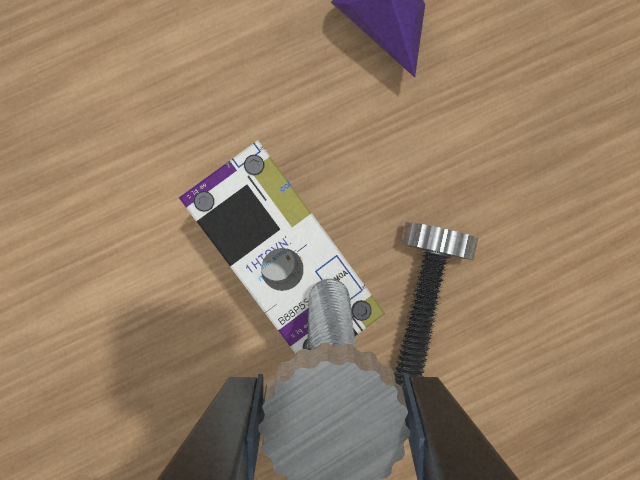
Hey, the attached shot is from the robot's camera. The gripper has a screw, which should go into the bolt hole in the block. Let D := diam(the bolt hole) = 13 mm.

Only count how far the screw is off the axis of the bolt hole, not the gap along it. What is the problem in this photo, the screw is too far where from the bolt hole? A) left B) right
B

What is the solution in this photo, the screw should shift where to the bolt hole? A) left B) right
A

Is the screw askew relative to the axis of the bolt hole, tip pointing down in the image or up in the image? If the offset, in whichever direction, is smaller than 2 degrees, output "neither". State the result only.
Up

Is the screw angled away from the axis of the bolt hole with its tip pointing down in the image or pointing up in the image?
Up

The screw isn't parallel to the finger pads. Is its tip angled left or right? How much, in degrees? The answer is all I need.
0 degrees

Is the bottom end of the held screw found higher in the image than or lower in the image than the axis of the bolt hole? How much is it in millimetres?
7.4 mm lower

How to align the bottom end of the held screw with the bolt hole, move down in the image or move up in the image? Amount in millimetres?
7.4 mm up

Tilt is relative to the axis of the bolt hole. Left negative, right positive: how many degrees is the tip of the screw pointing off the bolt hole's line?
5°

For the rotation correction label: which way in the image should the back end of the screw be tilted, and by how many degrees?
Right, 5°

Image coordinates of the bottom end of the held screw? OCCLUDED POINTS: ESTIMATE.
(329, 297)

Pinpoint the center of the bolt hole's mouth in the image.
(282, 269)

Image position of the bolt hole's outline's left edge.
(260, 269)

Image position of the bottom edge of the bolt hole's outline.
(282, 290)

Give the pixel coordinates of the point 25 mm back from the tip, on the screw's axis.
(330, 329)

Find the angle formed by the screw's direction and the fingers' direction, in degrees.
0

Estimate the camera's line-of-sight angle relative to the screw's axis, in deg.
19

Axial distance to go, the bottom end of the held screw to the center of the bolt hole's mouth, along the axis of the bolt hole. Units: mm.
Unclear when looking along the axis: probably 5 to 28 mm. A look from the side would settle it.

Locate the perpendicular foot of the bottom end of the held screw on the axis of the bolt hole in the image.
(284, 271)

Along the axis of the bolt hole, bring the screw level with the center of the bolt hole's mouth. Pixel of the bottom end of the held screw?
(324, 293)
